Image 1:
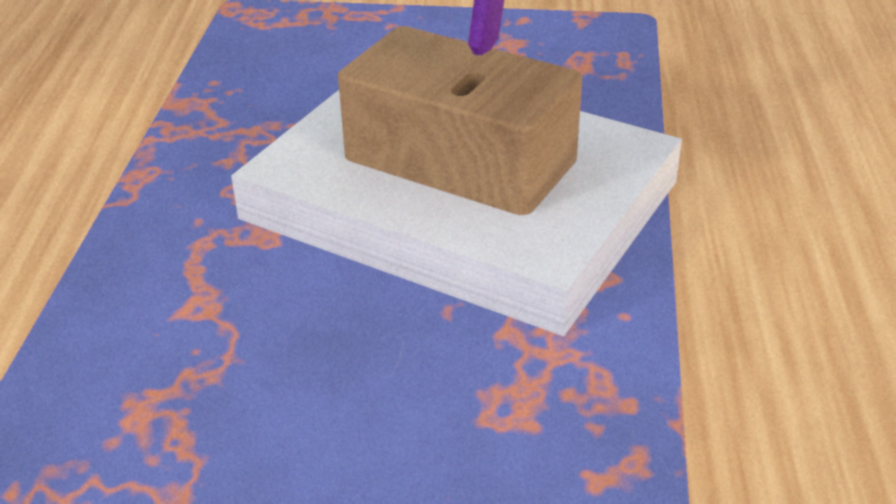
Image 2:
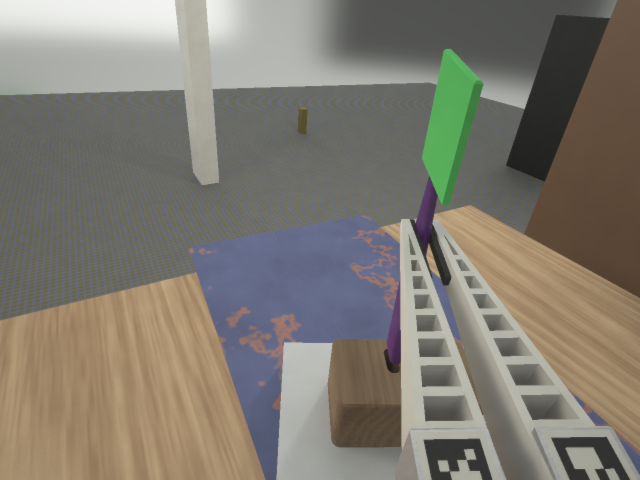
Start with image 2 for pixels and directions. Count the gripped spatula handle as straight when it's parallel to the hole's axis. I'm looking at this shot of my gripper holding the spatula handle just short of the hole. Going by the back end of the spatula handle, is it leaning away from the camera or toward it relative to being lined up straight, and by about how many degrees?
Toward the camera, 10.2°

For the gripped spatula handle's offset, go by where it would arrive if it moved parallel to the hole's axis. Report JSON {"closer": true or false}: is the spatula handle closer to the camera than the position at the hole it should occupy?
{"closer": true}

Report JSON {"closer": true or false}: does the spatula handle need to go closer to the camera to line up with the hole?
{"closer": false}

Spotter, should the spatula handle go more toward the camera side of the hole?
No
